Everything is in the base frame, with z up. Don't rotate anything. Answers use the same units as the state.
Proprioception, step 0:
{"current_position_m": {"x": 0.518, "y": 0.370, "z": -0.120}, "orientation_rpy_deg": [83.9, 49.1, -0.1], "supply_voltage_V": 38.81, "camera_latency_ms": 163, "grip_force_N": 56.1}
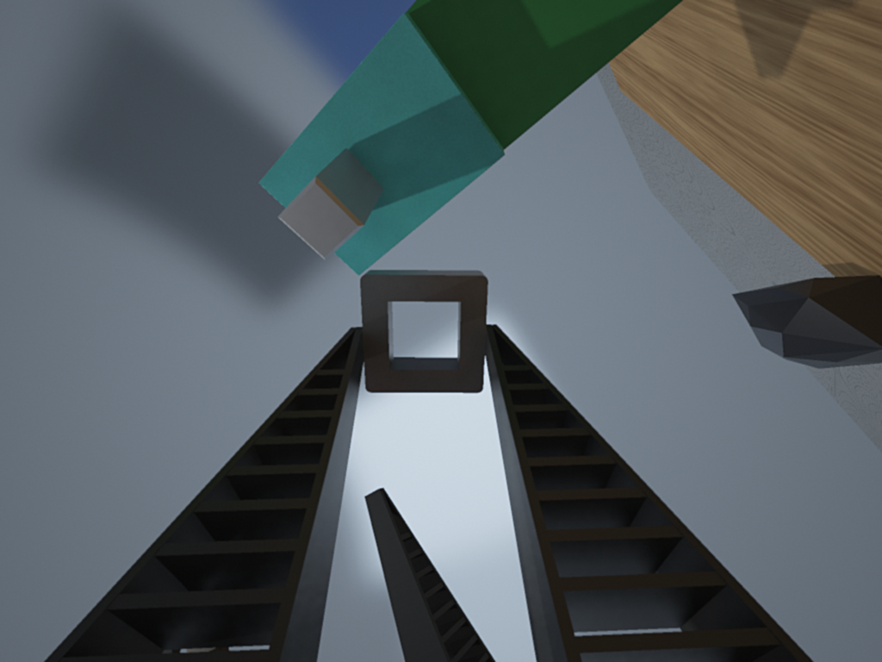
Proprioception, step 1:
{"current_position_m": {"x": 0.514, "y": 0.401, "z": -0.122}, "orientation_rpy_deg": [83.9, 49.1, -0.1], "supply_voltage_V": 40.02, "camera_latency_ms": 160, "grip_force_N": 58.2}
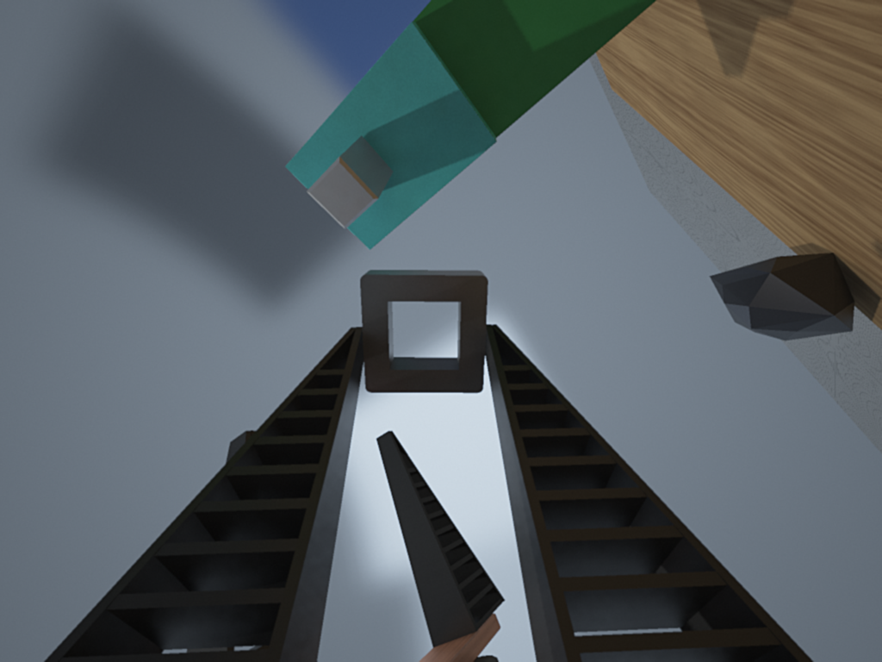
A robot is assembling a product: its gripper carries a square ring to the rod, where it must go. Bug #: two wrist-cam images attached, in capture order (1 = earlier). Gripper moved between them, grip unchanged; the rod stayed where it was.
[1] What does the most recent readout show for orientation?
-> [83.9, 49.1, -0.1]
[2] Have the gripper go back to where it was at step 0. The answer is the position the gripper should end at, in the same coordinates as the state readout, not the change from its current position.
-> {"x": 0.518, "y": 0.370, "z": -0.120}
